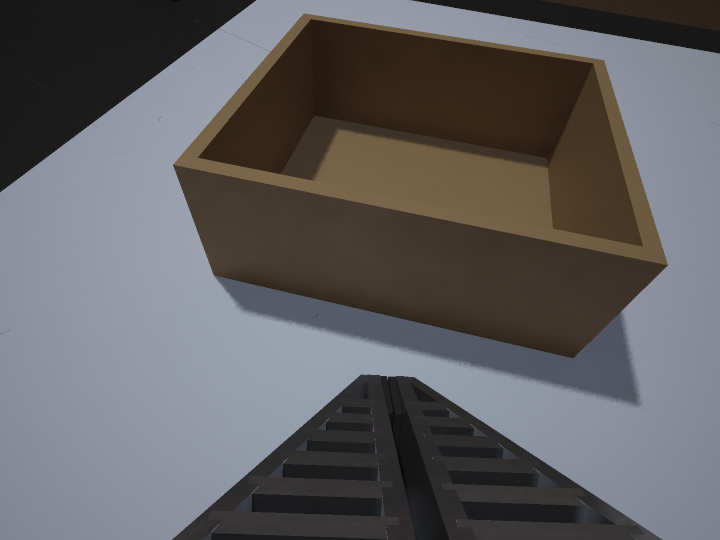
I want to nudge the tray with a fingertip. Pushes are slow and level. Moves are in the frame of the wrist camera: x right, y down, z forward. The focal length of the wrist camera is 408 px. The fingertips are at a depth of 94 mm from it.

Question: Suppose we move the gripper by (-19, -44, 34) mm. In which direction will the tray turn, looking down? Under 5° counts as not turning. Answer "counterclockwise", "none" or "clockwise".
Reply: clockwise
